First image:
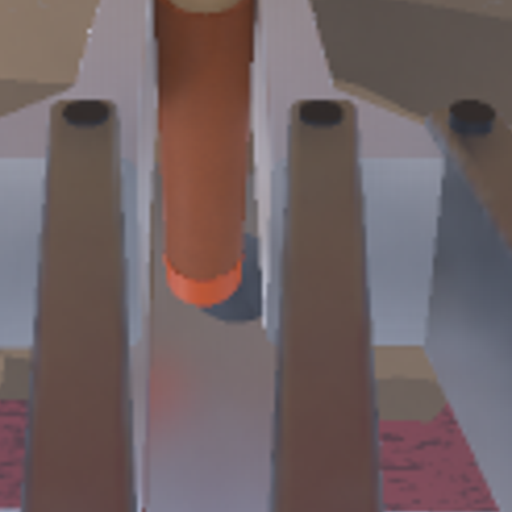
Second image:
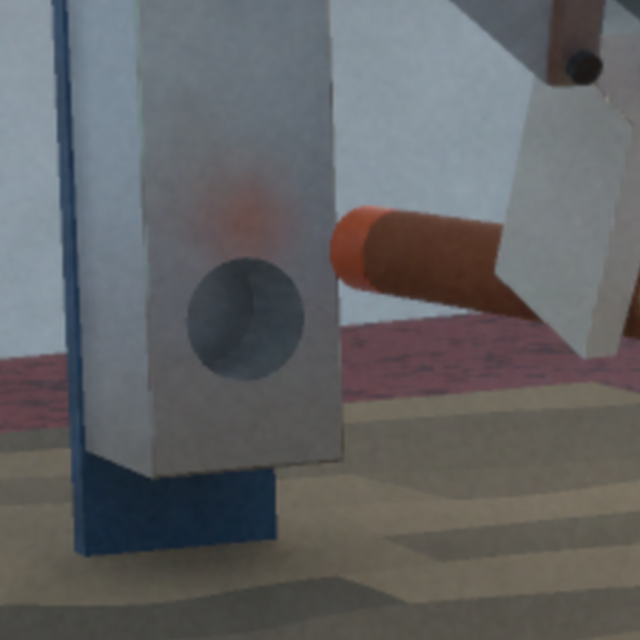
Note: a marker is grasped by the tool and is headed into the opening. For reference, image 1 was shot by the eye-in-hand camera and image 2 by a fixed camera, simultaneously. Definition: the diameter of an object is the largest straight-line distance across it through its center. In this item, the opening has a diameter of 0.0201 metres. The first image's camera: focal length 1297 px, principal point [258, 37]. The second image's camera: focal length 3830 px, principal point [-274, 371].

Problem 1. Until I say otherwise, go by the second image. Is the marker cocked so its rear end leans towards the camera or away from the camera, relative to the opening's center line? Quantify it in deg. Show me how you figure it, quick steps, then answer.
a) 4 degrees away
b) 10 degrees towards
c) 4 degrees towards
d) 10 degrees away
Leading end at [363, 247]
30 mm back along its center line: [470, 264]
If it were straight, that would be at [439, 263]
The difference has a component of 31.7 px away from the camera
At about 6.3 px/mm, that's 31.7 / 6.3 = 5.0 mm
Its rear end leans asin(5.0 / 30) = 10° that way, so its leading end points towards the camera
Answer: d

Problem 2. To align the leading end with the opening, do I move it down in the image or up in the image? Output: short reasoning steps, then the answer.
Leading end at [363, 247], opening at [245, 319]
Gap along the axis ≈ 25.8 mm
Pushed straight in, it lands at [303, 235]
Its miss has a component of 96.0 px up in the image
Scale that way ≈ 6.22 px/mm
Offset = 96.0 / 6.22 = 15.4 mm
Answer: Down

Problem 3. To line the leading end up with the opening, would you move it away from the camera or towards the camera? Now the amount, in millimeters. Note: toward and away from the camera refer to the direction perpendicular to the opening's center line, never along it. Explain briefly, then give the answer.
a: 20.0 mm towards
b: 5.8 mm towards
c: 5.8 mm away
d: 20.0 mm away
The second image: leading end at [363, 247], opening at [245, 319]
The first image: leading end at [203, 273], opening at [233, 275]
Let g be the gap along the axis, d the offset away from the second image's camera, and s the offset downward in the second image
s ≈ -15.4 mm
In the second image it looks 14.3 mm out along the axis: 0.36 g + 0.93 d + 0.03 s = 14.3
In the first image it looks -1.7 mm out along the axis: 0.47 g - 0.07 d + 0.88 s = -1.7
Solving: g = 26.1 mm, d = 5.8 mm
Answer: b
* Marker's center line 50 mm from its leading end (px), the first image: [204, 111]
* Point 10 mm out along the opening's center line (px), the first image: [243, 252]
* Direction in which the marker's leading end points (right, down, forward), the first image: [-0.03, 0.61, 0.79]
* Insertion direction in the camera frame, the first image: [-0.20, 0.59, 0.78]
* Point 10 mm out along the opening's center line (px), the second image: [267, 325]
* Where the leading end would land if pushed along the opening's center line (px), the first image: [180, 333]
